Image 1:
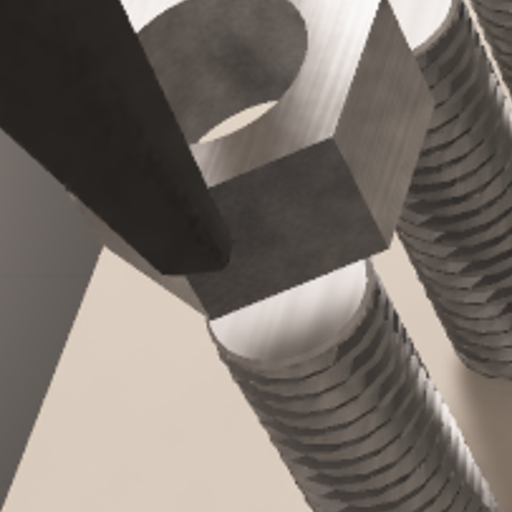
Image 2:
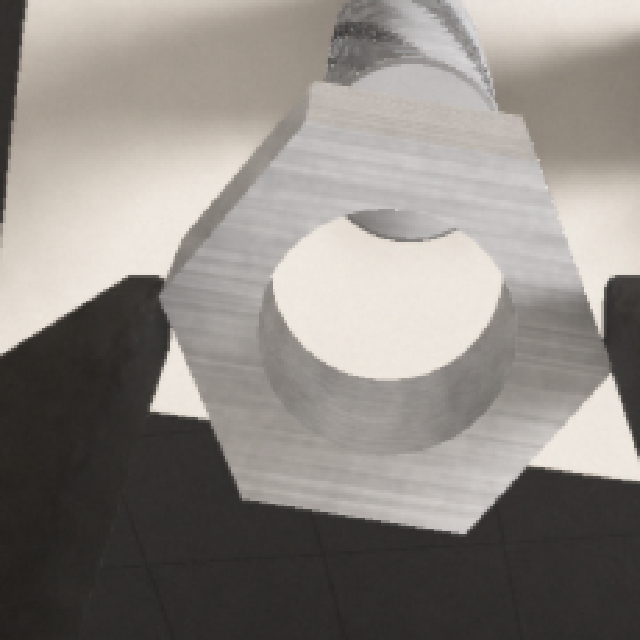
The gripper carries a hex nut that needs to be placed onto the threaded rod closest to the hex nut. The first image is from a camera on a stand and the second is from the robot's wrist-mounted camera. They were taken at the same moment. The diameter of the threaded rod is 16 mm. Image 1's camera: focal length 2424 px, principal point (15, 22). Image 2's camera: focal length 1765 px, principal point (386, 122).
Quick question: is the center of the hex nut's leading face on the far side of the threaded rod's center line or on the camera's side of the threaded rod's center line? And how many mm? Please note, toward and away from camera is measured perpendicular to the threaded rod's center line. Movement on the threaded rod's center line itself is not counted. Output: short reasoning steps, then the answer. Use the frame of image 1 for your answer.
Image 1: leading end at (266, 176), threaded rod at (286, 292)
Image 2: leading end at (387, 270), threaded rod at (410, 152)
Let g be the gap along the axis, d the offset away from image 1's camera, and s the offset to the right in image 1
s ≈ 3.2 mm
In image 1 it looks 8.9 mm out along the axis: 0.69 g + 0.72 d - 0.01 s = 8.9
In image 2 it looks -2.1 mm across the axis (right is positive): 0.9 d + 0.43 s = -2.1
Solving: g = 17.0 mm, d = -3.9 mm
Answer: 3.9 mm to the camera's side
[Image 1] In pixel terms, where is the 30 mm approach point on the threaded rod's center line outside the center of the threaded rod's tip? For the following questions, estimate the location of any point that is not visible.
(158, 61)
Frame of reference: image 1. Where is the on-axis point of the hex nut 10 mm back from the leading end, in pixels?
(222, 94)
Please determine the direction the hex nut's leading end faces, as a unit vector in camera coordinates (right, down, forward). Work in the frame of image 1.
[0.41, 0.68, 0.61]
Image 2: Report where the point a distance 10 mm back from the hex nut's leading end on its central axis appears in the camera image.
(387, 315)
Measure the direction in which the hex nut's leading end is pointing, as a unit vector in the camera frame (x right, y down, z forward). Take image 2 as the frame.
[0.00, -0.22, 0.98]
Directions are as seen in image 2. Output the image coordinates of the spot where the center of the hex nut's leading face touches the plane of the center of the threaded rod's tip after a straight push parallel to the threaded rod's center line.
(387, 207)
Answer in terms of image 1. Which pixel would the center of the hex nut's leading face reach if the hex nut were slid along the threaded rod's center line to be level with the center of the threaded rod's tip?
(334, 303)
